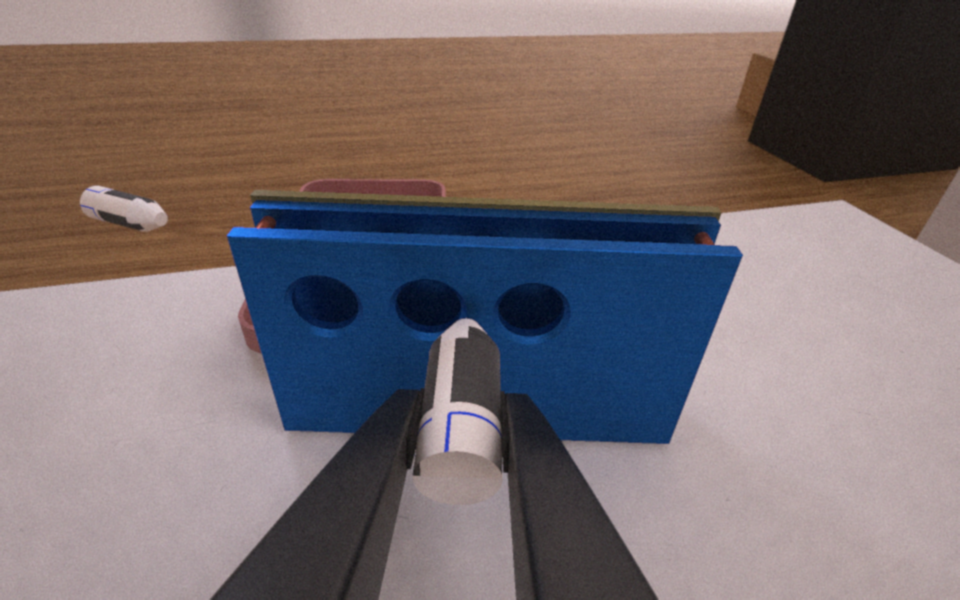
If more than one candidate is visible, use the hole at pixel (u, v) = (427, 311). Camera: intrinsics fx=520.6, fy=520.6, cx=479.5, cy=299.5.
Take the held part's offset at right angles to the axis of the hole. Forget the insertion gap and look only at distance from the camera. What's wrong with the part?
Too far from the camera.

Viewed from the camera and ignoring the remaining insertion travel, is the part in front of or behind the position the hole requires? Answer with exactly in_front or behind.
behind

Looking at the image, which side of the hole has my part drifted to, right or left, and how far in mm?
Right, 13.9 mm
